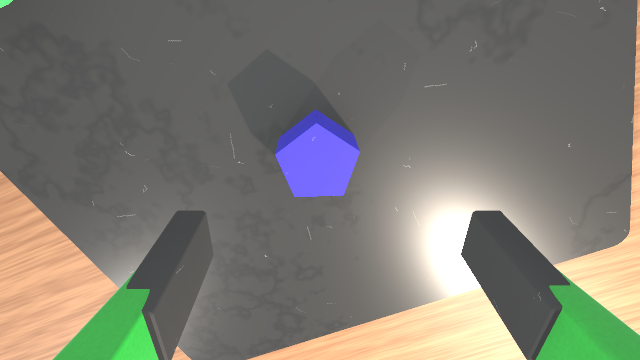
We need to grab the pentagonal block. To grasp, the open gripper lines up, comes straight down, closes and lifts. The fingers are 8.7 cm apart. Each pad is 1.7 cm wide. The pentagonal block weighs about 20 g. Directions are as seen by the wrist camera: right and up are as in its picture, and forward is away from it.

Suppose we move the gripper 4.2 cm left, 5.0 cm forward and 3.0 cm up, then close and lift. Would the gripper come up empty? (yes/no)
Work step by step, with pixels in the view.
Open fingertips: (160, 156) and (335, 156)
Their height above the table: 1.0 cm
Way in: a finger hits the pentagonal block at (359, 150).
Answer: yes

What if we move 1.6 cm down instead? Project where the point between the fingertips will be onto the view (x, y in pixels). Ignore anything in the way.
(340, 282)

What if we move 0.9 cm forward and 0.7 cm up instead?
(339, 209)
